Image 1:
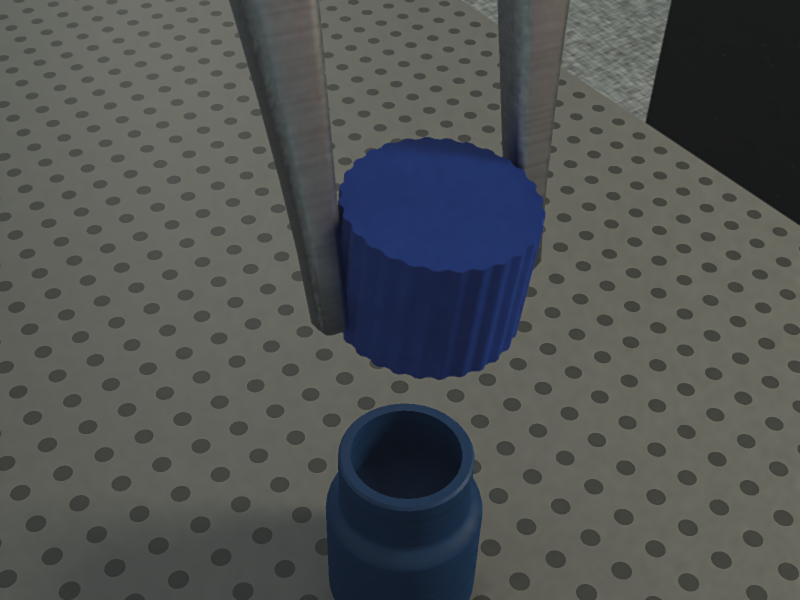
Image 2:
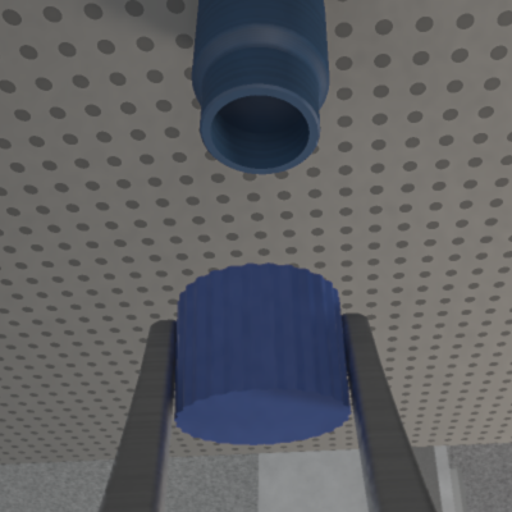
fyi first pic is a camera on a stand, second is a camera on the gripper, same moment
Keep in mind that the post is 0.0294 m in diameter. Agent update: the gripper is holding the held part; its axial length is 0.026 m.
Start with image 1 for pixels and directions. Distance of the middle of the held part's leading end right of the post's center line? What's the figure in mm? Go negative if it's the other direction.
2
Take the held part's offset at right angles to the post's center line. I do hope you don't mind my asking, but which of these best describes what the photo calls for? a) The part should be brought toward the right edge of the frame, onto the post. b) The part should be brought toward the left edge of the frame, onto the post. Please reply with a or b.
b
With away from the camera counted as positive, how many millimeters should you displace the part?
4 mm
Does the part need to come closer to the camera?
No.
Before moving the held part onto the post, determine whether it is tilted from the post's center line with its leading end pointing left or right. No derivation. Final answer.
left
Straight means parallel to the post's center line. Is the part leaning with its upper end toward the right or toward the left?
Its upper end is leaning toward the right.
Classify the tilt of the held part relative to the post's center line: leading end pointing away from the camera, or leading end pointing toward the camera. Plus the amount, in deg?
2° away
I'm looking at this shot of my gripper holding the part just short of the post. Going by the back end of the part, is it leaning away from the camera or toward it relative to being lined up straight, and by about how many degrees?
Toward the camera, 2°
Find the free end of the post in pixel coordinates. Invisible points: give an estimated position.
(406, 453)
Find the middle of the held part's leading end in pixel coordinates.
(425, 307)
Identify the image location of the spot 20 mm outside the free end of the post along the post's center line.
(408, 390)
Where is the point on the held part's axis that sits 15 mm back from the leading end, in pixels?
(435, 247)
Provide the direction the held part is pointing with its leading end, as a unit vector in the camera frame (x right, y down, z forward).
[-0.09, 0.70, 0.71]
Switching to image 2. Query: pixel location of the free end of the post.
(260, 134)
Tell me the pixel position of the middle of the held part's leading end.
(259, 304)
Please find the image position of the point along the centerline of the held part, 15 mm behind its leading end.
(261, 370)
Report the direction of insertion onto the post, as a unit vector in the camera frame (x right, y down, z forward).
[-0.02, -0.85, 0.53]
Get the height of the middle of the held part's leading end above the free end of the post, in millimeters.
46
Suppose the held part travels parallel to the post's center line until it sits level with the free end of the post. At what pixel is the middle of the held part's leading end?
(261, 147)
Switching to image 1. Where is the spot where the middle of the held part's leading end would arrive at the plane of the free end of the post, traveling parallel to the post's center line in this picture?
(417, 466)
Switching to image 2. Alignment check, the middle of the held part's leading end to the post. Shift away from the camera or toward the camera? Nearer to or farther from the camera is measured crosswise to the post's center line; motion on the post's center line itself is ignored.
toward
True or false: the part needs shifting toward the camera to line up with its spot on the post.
True
